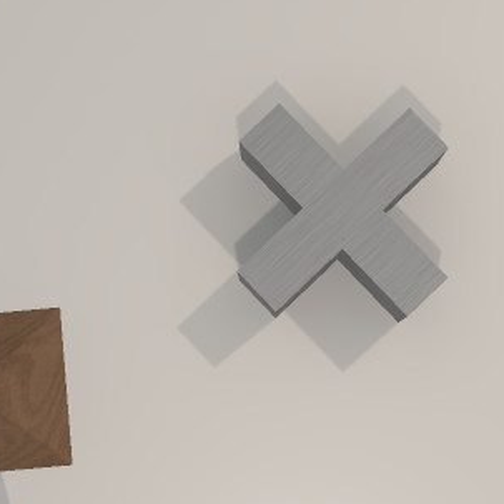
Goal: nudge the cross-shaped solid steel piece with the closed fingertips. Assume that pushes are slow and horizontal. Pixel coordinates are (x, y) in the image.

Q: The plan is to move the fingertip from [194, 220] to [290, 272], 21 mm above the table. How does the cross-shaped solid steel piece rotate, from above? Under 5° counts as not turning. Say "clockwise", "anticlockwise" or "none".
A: anticlockwise
